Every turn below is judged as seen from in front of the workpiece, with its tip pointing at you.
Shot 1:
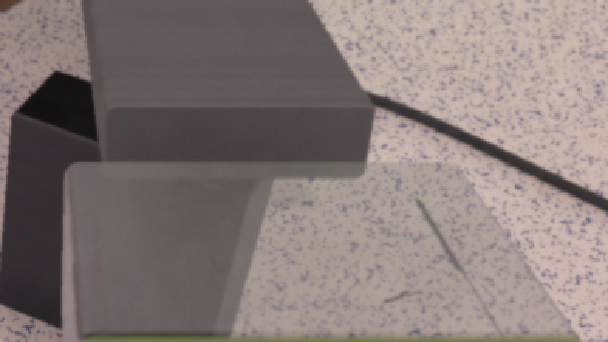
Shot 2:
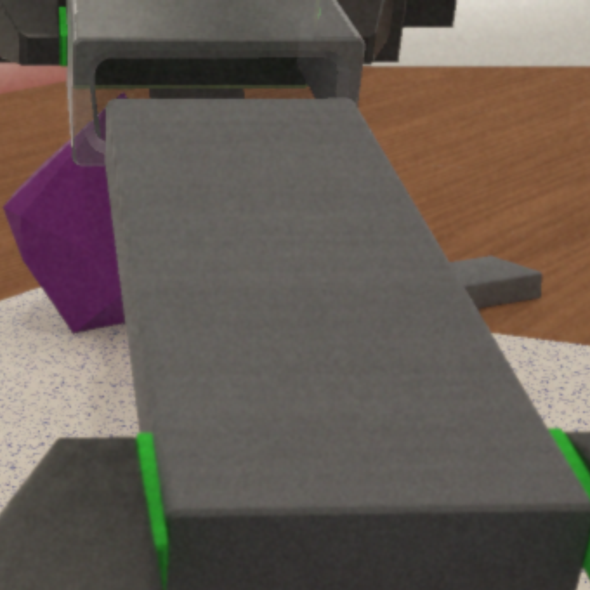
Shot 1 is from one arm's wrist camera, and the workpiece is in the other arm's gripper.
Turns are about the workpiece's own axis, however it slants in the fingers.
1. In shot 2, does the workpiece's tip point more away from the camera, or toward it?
away
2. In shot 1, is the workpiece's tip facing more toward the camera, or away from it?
toward
